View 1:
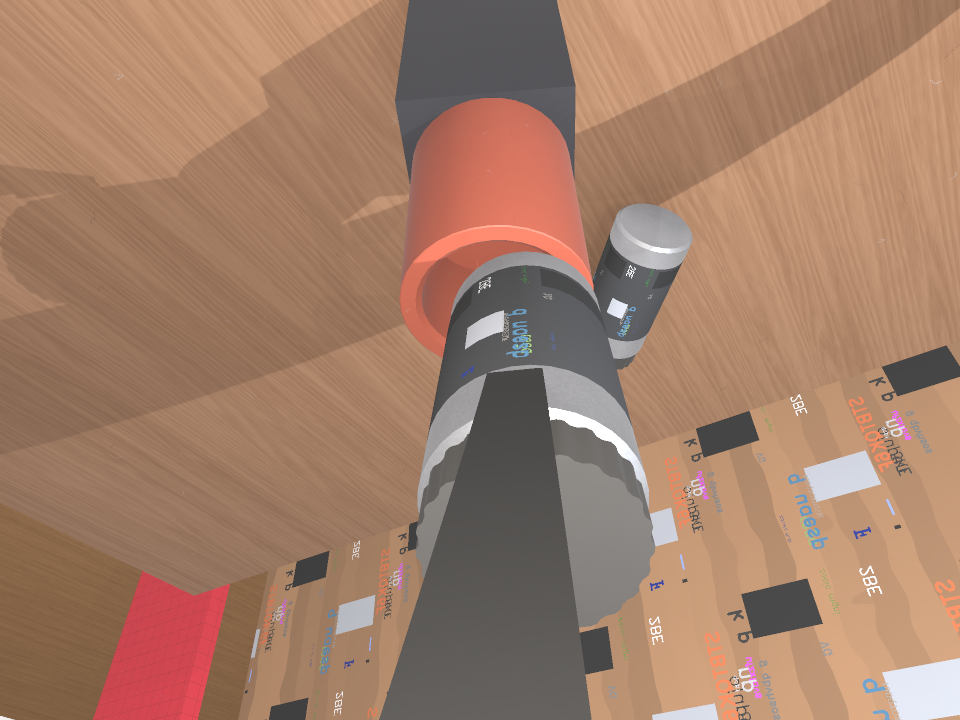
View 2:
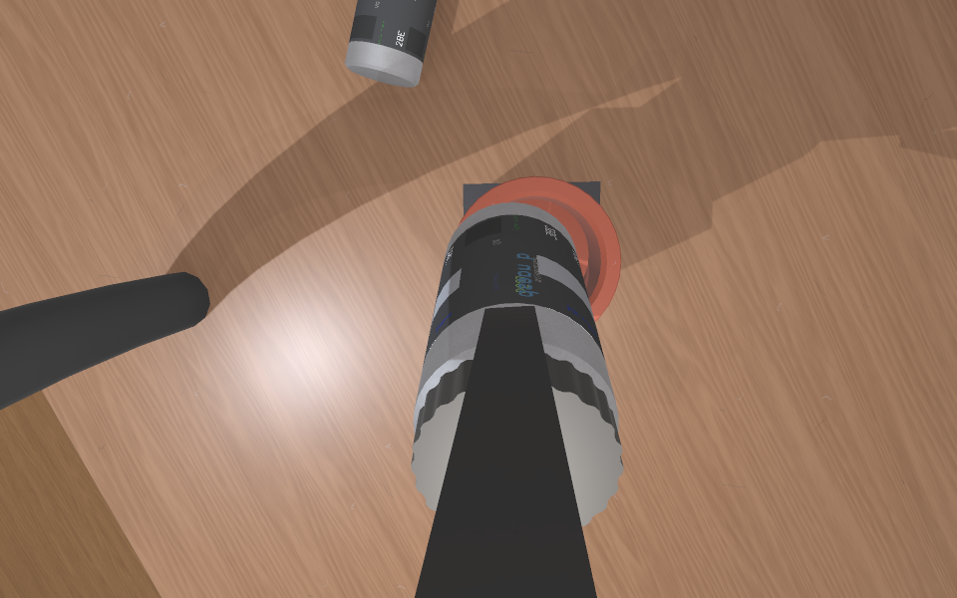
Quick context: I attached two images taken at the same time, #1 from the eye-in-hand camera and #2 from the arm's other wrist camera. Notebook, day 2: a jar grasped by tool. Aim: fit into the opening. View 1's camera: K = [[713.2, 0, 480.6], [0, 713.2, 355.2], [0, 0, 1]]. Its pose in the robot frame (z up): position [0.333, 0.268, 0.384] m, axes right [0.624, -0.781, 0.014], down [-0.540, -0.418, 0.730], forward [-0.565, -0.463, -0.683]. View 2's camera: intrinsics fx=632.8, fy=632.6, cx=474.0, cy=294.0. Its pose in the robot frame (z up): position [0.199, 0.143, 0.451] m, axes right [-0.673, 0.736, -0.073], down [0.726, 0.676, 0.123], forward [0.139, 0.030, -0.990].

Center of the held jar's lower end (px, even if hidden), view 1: (525, 320)
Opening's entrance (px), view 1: (496, 304)
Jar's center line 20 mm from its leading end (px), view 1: (526, 346)
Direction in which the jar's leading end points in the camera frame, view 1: [0.04, -0.45, 0.89]
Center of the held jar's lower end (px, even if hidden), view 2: (510, 263)
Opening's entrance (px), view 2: (534, 262)
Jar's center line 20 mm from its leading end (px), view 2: (511, 287)
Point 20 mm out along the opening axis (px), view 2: (536, 266)
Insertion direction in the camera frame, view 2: [0.07, -0.12, 0.99]
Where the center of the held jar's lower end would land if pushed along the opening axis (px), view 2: (510, 261)
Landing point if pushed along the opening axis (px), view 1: (523, 304)

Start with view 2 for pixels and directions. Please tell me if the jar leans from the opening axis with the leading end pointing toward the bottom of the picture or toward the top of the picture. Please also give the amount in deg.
20° up

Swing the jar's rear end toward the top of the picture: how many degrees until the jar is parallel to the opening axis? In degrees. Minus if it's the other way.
20

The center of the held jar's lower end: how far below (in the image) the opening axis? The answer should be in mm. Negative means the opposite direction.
-0.3
